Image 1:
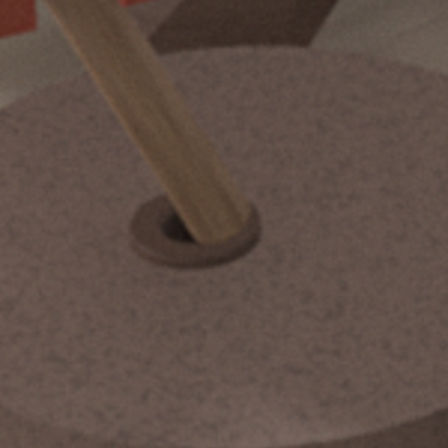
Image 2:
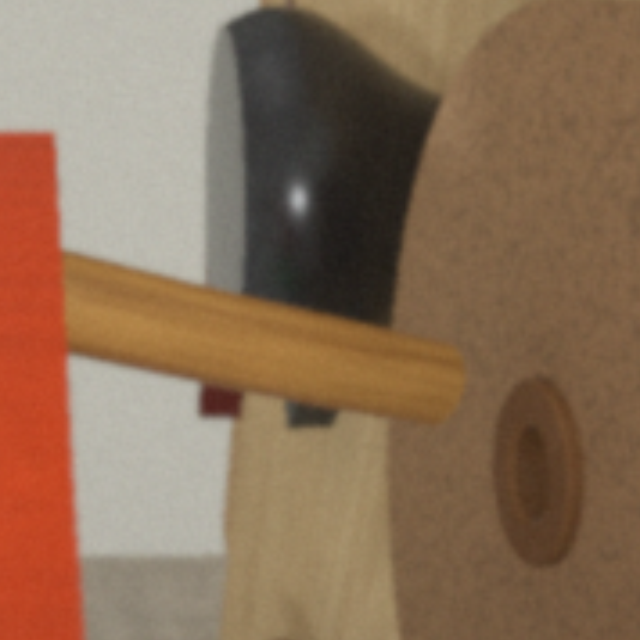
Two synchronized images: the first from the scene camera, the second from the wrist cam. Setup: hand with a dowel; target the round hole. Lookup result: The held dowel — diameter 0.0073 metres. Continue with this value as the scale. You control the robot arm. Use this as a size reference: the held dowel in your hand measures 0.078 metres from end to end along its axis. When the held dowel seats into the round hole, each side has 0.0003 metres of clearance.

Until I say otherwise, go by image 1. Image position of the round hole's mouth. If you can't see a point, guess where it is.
(194,221)
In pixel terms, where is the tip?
(223,223)
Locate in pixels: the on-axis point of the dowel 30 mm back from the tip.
(103,32)
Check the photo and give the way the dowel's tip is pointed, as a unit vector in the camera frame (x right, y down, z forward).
[0.45, 0.79, 0.42]
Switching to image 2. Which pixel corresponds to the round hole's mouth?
(526,473)
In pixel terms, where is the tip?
(441,384)
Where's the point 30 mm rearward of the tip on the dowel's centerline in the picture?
(127,316)
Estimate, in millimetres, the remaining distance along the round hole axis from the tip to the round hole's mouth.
5 mm
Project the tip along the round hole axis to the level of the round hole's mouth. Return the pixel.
(498,380)
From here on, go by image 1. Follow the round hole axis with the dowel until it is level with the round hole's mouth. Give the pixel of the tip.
(226,263)
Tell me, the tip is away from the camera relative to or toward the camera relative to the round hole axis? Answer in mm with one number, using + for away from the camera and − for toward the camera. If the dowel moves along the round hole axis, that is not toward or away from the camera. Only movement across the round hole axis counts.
-9
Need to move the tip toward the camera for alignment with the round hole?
no
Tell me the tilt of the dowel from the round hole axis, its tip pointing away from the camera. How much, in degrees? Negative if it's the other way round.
6
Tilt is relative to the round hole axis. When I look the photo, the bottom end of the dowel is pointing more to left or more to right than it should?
right
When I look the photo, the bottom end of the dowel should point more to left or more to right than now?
left
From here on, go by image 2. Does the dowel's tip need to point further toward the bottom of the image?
No
